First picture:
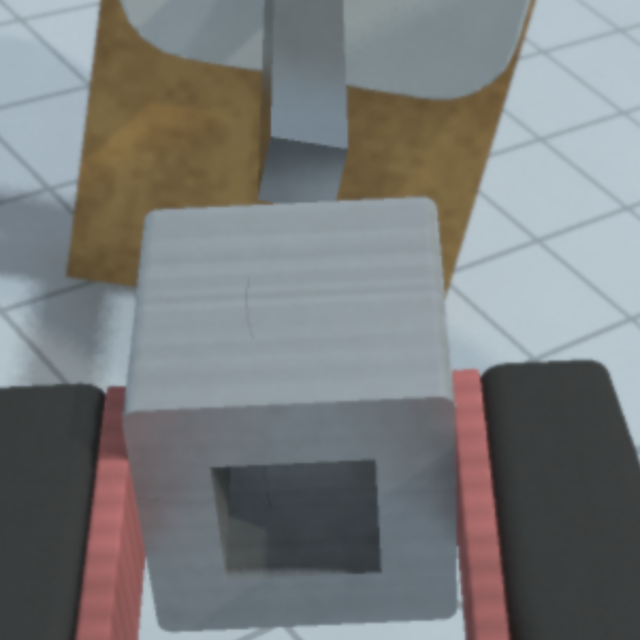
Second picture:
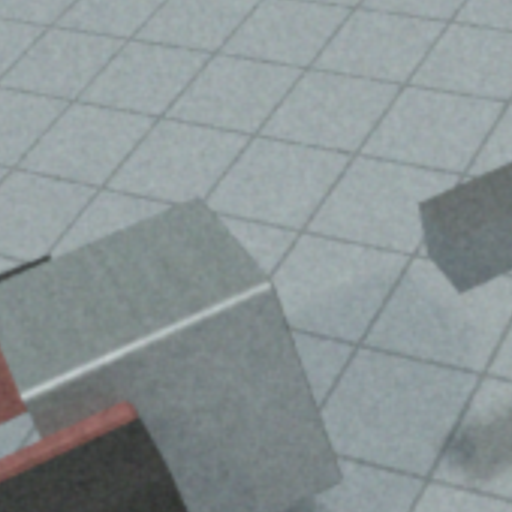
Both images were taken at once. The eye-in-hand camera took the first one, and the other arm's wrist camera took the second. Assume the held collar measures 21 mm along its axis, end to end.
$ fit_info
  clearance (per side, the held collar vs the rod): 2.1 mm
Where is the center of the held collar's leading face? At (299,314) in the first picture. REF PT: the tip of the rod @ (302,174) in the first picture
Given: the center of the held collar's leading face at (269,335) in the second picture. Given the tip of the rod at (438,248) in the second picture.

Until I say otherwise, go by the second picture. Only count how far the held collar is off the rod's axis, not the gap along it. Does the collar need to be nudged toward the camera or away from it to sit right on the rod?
Toward it
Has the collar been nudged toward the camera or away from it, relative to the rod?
Away from it
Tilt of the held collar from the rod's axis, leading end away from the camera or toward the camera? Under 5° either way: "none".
none
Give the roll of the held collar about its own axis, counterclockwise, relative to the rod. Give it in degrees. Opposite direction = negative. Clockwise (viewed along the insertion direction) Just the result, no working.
14.1
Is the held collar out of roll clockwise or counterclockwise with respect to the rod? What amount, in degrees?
Counterclockwise, 14.1°
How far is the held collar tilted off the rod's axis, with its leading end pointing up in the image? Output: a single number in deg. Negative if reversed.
0.0
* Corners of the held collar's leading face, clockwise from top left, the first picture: (143,208), (436,193), (439,411), (175,424)
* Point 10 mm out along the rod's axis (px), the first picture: (302,250)
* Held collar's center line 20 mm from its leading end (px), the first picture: (298,509)
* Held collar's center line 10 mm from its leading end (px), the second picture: (162,384)
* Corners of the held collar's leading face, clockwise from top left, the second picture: (197,191), (273,280), (347,485), (265,379)
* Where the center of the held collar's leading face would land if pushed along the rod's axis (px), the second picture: (439,256)
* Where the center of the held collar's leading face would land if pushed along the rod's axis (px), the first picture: (299,184)
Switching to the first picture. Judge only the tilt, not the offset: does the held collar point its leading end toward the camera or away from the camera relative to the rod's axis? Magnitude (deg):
0.0°
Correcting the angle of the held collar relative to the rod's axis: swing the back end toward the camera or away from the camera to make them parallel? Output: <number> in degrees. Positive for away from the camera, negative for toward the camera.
0.0
